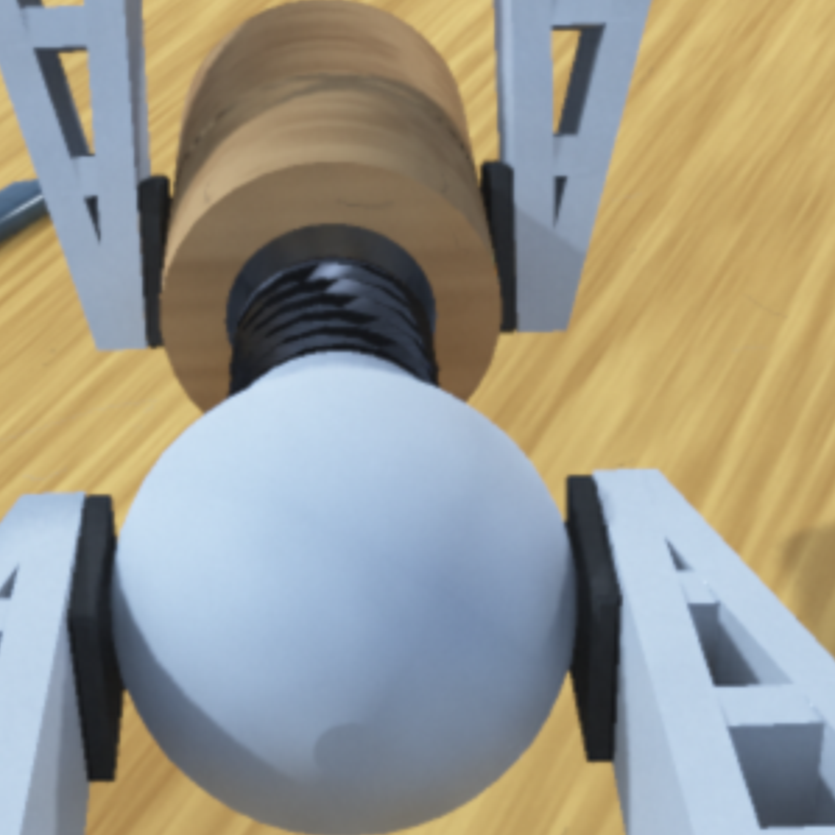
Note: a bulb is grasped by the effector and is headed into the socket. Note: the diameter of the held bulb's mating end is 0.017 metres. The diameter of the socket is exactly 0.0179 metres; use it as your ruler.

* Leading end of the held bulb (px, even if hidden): [332, 342]
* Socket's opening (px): [330, 319]
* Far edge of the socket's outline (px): [334, 409]
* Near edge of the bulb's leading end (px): [328, 258]
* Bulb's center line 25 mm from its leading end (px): [339, 508]
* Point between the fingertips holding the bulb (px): [342, 563]
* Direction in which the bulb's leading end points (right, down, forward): [-0.01, -0.53, 0.85]
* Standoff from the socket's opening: 4.7 mm
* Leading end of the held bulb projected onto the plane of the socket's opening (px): [330, 315]

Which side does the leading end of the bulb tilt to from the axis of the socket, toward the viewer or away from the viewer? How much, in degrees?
0.0°

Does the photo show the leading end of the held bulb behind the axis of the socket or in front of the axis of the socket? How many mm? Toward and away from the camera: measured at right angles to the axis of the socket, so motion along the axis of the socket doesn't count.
In front, 0.4 mm
